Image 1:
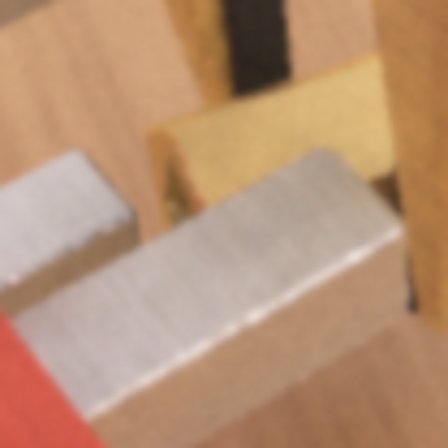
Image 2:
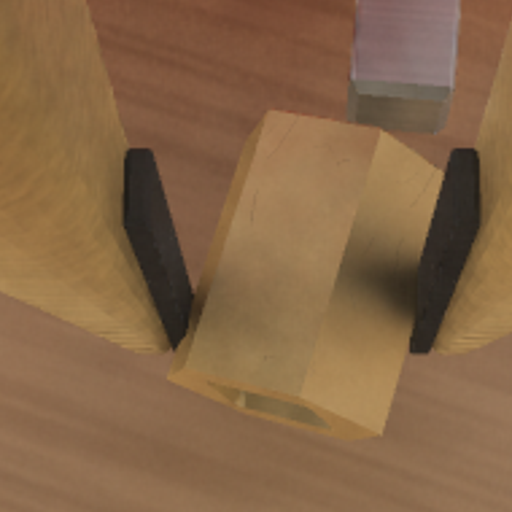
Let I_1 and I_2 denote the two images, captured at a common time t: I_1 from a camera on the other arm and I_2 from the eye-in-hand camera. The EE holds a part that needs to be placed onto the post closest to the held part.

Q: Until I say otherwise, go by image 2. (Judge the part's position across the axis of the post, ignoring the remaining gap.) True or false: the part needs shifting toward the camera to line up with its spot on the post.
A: True
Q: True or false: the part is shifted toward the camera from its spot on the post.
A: False
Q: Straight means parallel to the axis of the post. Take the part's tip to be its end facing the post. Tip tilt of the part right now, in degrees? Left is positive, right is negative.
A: -12°
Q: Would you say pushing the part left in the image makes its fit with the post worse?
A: Yes
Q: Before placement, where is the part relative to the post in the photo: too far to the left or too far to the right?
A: It's too far to the left.
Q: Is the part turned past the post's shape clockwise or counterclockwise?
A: counterclockwise
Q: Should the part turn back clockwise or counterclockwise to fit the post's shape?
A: clockwise
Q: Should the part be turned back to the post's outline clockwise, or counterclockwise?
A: clockwise
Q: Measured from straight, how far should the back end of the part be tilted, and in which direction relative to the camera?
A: 2°, toward the camera
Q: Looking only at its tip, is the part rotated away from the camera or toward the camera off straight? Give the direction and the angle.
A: Toward the camera, 2°
